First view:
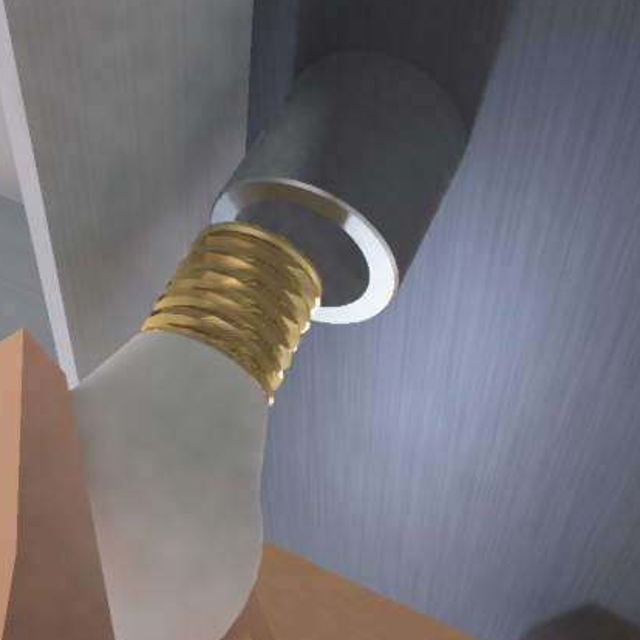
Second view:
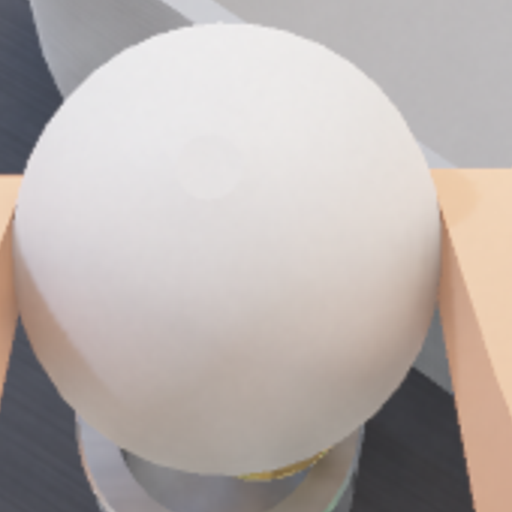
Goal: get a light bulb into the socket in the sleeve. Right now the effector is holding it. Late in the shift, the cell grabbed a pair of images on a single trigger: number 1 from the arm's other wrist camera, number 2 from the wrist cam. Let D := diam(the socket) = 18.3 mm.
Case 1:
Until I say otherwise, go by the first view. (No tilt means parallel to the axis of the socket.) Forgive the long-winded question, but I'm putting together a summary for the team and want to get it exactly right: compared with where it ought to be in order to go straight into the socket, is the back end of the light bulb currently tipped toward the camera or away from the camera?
Away
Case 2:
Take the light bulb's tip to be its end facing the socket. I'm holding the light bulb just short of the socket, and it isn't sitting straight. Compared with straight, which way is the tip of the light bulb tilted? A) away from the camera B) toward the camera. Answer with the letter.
B
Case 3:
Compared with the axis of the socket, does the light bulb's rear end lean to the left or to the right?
Right
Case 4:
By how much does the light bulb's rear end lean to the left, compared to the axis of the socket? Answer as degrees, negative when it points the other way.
-3
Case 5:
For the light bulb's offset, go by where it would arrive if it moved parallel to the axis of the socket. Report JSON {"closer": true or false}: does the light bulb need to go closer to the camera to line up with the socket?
{"closer": false}
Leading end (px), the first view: (258, 266)
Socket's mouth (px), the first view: (298, 256)
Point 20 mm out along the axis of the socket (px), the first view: (225, 379)
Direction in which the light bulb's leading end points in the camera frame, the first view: [0.48, -0.73, 0.49]
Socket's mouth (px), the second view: (220, 406)
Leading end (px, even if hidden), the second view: (260, 376)
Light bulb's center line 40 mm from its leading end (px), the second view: (222, 218)
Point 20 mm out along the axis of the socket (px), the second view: (213, 342)
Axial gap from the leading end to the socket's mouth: 5 mm
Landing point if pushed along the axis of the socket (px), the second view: (260, 392)
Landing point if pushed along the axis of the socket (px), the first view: (277, 236)
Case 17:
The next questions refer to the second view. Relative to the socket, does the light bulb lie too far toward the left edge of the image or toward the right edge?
It lies too far toward the right edge.
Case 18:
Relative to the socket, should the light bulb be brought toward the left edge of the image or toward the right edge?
It should be brought toward the left edge.
